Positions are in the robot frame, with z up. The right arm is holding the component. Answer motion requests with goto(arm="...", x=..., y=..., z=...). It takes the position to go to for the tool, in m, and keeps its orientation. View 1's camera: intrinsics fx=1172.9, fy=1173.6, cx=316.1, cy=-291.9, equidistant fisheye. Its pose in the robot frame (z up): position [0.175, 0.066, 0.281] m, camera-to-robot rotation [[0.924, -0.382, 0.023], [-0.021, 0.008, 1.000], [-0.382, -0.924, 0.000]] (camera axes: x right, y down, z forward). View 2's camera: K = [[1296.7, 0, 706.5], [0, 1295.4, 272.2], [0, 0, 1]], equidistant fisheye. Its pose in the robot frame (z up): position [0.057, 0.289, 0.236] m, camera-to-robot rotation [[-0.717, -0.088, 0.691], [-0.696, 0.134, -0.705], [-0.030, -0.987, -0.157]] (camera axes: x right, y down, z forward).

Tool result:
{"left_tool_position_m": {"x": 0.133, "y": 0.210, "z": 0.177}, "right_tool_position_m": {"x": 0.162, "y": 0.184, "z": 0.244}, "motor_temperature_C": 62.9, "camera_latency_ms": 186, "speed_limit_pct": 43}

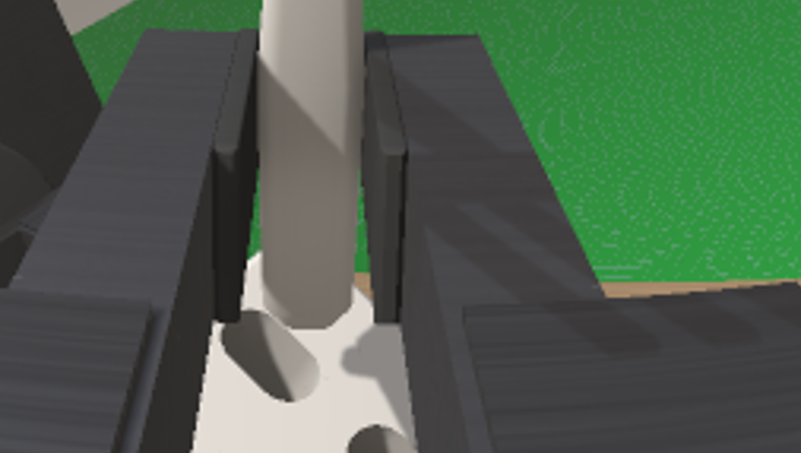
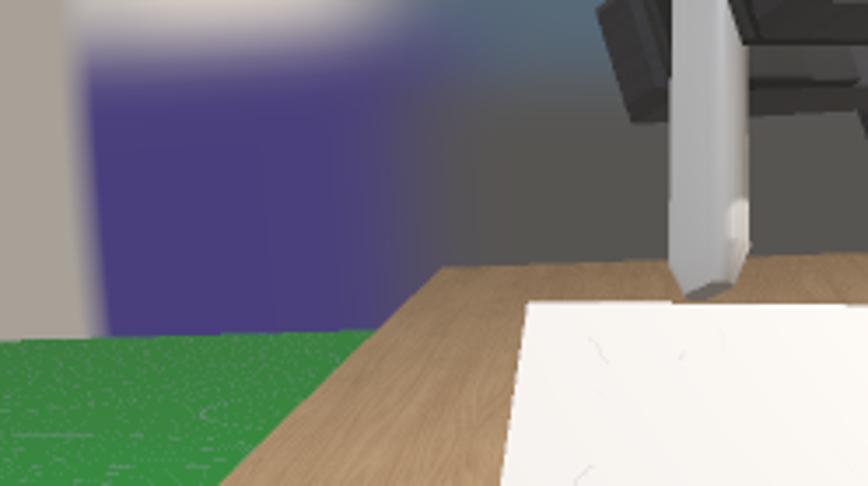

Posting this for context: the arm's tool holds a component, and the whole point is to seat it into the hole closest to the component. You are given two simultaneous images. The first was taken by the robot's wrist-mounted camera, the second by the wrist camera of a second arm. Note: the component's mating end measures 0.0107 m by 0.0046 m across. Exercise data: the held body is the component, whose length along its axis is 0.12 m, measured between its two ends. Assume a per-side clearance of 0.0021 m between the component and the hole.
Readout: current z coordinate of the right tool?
0.244
